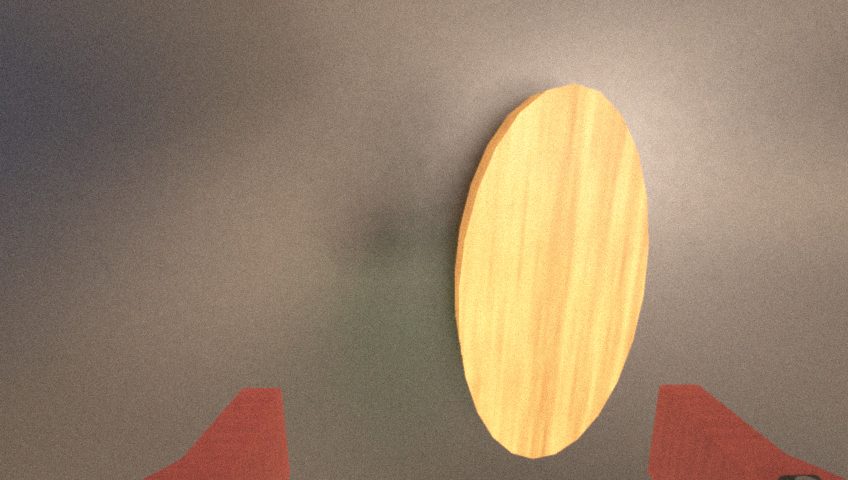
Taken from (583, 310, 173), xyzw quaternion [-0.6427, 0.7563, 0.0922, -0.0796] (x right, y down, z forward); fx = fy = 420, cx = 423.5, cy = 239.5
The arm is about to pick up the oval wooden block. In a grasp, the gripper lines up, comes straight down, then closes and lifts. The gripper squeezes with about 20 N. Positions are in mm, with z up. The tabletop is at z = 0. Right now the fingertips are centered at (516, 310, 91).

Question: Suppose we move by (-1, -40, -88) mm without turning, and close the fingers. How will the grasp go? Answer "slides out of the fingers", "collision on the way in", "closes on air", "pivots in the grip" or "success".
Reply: success

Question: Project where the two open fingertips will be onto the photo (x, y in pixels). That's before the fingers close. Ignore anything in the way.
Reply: (442, 281) and (638, 279)

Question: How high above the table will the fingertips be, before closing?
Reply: 3 mm
